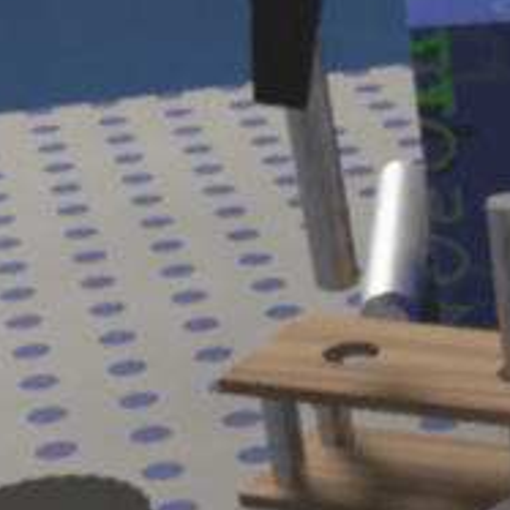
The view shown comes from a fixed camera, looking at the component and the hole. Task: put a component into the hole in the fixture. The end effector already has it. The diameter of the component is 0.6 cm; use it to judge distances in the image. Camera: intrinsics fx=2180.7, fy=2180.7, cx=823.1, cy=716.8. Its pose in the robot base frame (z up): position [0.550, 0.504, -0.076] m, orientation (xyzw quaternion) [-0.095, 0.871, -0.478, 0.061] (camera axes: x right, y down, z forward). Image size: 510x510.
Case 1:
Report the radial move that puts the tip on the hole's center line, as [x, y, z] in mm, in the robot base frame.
[-0.2, -0.8, 0.0]
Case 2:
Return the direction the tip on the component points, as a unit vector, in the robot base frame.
[0.07, -0.20, -0.98]
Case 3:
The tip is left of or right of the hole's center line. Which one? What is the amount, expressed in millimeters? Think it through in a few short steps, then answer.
Tip at (337, 280), hole at (351, 352)
Gap along the axis ≈ 11.0 mm
Pushed straight in, it lands at (347, 354)
Its miss has a component of 3.7 px left
Scale that way ≈ 7.3 px/mm
Offset = 3.7 / 7.3 = 0.5 mm
So: 0.5 mm left
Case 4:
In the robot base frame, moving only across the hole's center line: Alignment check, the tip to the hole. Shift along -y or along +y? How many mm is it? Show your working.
Move right ≈ 0.5 mm, along [-0.90, -0.44, 0.00]
Move farther from the camera ≈ 0.6 mm, along [0.44, -0.90, 0.00]
y: 0.5 × -0.44 + 0.6 × -0.9 = -0.8 mm
So: 0.8 mm -y
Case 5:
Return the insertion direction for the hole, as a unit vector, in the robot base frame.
[0.00, 0.00, -1.00]
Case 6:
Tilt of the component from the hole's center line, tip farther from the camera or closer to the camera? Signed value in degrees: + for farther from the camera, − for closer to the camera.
12
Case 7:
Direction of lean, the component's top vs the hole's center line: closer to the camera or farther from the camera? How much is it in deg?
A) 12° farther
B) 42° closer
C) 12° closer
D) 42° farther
C
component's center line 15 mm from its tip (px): (320, 183)
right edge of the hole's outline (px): (380, 349)
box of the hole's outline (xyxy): [322, 341, 380, 364]
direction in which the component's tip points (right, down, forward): [-0.01, 0.72, 0.70]
